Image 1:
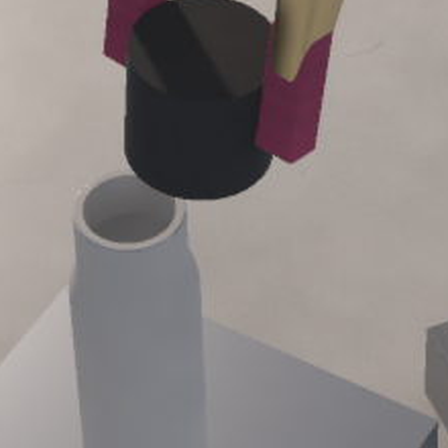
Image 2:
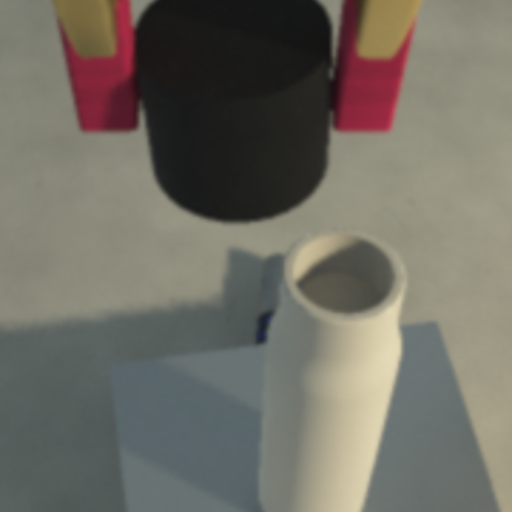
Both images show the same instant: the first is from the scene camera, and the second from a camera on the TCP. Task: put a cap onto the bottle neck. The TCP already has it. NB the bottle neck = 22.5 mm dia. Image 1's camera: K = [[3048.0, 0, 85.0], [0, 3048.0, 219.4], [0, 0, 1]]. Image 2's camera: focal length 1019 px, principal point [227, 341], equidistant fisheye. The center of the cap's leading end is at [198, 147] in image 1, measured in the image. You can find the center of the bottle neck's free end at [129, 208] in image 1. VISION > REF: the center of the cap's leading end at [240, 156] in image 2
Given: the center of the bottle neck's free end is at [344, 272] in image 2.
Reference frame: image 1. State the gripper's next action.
Tilt the cap's top 4° left, pivoting on its bottom. Move the cap 14 mm left and 13 mm away from the camera. Then push it straight on.
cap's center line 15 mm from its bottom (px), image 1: [202, 90]
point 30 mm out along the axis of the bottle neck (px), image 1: [121, 100]
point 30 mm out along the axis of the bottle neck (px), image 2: [360, 152]
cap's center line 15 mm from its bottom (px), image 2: [236, 86]
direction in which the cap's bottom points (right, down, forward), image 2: [0.05, 0.54, 0.84]
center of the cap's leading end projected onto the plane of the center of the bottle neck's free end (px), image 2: [238, 273]
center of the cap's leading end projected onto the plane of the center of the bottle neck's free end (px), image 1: [203, 253]
